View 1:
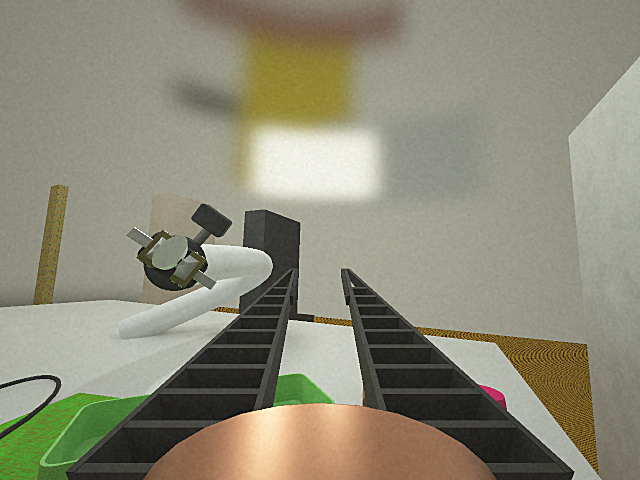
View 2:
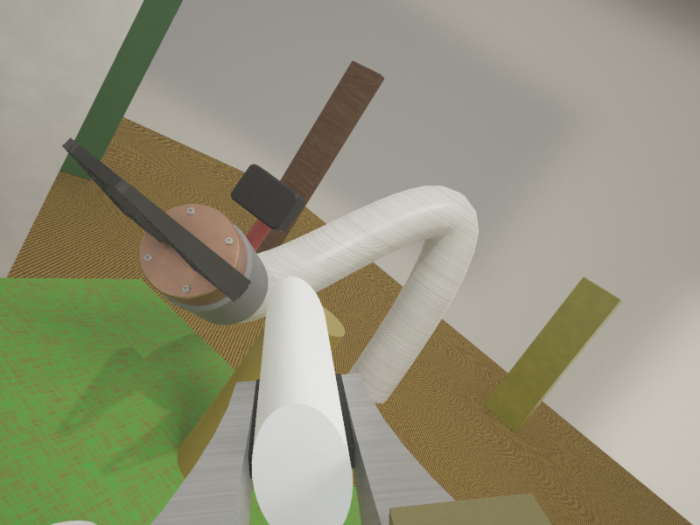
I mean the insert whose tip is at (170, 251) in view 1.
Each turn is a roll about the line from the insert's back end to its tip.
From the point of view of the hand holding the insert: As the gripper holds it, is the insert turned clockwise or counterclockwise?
counterclockwise
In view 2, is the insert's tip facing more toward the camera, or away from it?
away
